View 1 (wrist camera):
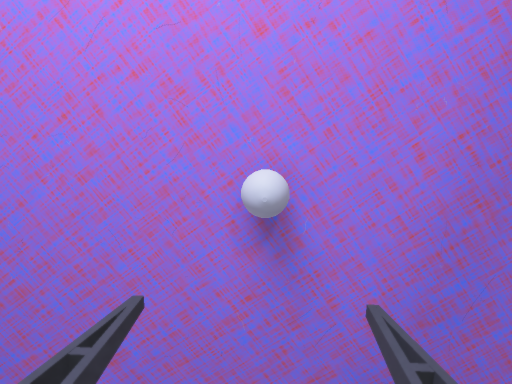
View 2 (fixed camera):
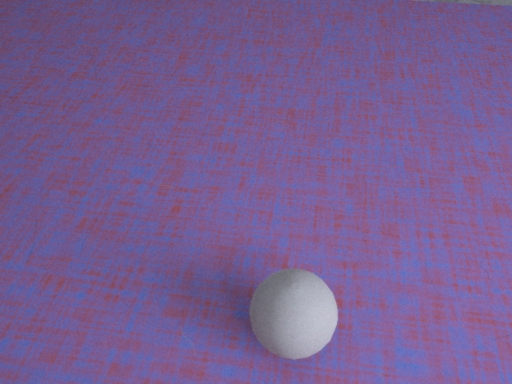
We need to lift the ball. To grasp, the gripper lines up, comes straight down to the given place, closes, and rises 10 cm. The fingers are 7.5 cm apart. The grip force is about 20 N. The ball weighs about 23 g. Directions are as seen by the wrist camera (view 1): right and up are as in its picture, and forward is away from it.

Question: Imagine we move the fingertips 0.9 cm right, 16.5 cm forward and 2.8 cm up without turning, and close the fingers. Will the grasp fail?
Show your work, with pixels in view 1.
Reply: Open fingertips: (222, 203) and (309, 205)
Their height above the table: 2.3 cm
Way in: clear.
The fingers overlap it by 1.7 cm from their tips.
Width at the pads: 3.8 cm
Once gripped, the pads press on it about 20° from head-on.
Weight: about 23 g
Center of mass: (265, 193), 0.9 cm horizontally from the middle of where it's gripped
The pads can hold that.
Answer: No.
